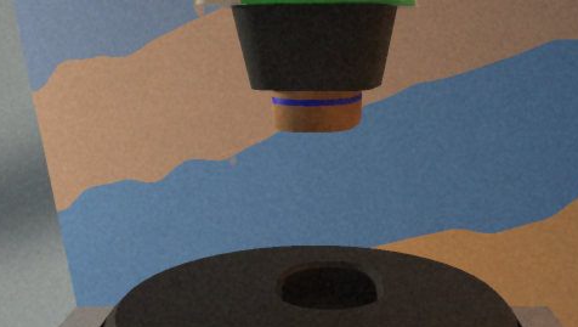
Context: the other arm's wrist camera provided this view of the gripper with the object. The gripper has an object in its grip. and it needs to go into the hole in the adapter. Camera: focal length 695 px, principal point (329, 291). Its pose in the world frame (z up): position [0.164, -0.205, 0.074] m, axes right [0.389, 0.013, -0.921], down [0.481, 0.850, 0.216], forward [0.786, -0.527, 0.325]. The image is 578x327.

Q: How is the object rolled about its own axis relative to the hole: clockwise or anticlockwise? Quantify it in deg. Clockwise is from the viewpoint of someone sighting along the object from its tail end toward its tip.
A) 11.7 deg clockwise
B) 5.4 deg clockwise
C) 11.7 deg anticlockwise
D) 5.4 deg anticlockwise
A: A
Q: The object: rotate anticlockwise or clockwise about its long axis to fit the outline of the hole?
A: anticlockwise
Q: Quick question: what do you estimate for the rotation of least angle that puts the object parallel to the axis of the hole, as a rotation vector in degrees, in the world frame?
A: [0, 0, 0]
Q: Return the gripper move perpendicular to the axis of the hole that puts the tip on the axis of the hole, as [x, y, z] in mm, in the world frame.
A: [-5.8, 9.0, -4.5]
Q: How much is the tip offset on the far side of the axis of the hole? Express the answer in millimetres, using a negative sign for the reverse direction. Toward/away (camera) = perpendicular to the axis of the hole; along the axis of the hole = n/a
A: 11
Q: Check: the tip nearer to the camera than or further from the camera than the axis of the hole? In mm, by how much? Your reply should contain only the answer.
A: further, 11 mm
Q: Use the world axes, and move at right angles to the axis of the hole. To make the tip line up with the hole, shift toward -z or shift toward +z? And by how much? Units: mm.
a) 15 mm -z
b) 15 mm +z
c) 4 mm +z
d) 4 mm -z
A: d
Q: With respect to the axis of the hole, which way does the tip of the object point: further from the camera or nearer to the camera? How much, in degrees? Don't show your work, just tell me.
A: further, 0.3 deg
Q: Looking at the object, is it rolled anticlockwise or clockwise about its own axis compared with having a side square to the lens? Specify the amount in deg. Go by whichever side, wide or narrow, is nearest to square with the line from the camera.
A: clockwise, 13.1 deg
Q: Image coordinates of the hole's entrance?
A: (329, 283)
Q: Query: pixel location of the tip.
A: (318, 125)
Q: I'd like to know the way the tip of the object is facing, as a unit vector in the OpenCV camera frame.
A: [0.01, 0.94, 0.35]
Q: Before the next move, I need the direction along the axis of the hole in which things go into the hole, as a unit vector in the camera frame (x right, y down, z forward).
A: [0.00, 0.94, 0.34]
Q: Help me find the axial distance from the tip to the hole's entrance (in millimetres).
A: 27 mm
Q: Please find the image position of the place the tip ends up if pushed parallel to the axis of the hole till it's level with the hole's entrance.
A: (319, 264)
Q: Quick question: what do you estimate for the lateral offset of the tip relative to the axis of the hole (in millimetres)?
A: 12 mm
